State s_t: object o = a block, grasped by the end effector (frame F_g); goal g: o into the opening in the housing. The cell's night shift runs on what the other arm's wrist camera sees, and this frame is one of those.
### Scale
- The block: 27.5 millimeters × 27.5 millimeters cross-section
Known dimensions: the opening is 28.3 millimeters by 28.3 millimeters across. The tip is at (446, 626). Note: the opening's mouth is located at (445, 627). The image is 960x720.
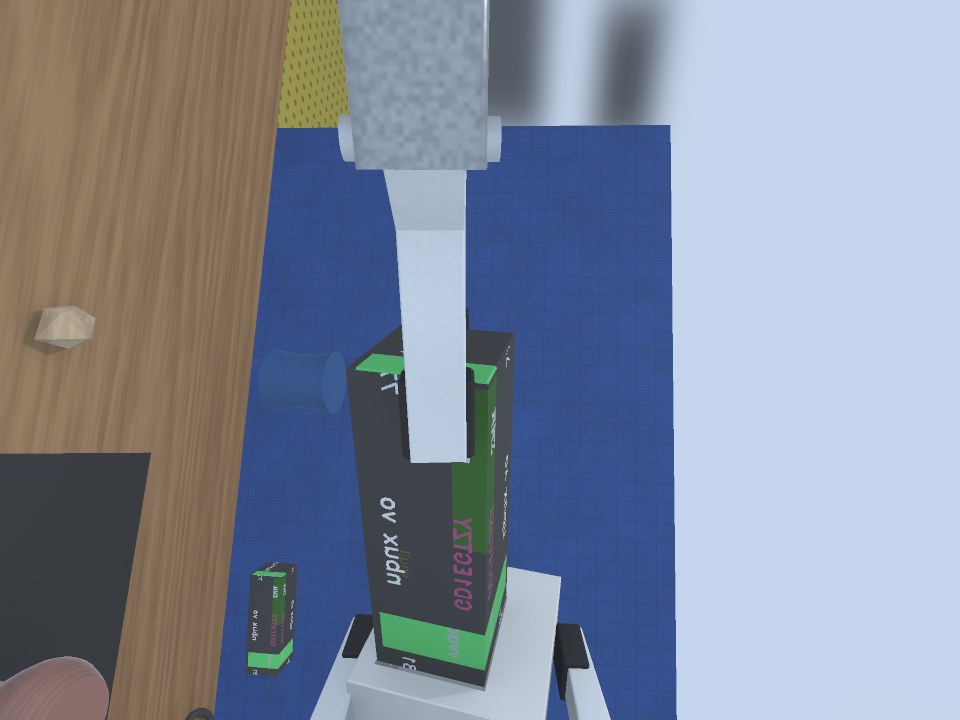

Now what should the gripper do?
It's lined up and straight, so push it straight in.
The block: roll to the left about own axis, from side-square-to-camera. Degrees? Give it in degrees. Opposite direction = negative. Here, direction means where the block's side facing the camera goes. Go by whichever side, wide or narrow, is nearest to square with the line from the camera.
+19
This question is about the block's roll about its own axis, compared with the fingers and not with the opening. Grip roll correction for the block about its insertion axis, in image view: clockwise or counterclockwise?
counterclockwise
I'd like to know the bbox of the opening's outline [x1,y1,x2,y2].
[374, 577, 507, 691]
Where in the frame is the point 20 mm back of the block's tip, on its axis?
(444, 569)
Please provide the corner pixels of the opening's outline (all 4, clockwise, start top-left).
(415, 577), (507, 596), (484, 691), (374, 663)
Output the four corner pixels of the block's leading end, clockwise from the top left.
(416, 577), (506, 595), (484, 688), (377, 661)
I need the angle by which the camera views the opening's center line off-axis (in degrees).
40°
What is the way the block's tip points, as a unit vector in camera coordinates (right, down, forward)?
[-0.01, 0.93, 0.38]
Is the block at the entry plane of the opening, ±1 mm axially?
Yes
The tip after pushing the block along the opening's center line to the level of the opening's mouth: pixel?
(446, 627)
